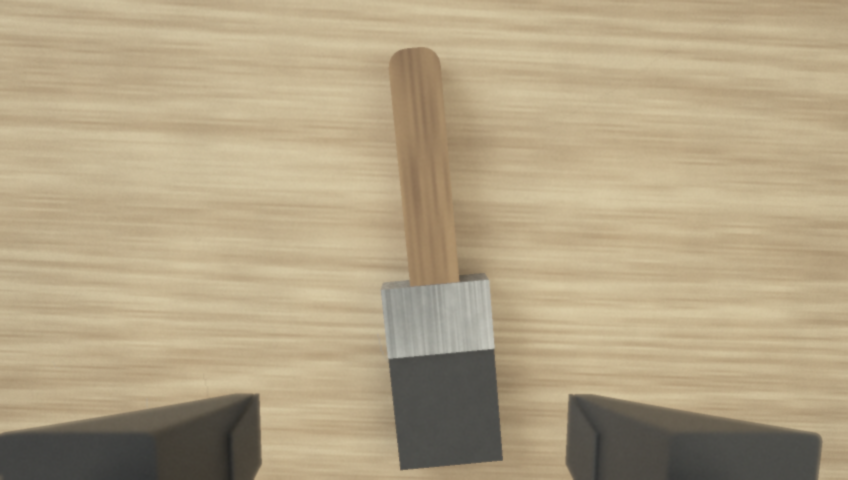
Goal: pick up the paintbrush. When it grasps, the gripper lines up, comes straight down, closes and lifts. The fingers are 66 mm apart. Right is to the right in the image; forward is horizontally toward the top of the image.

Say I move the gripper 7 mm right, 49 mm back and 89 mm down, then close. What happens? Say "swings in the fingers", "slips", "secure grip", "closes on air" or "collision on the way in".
secure grip
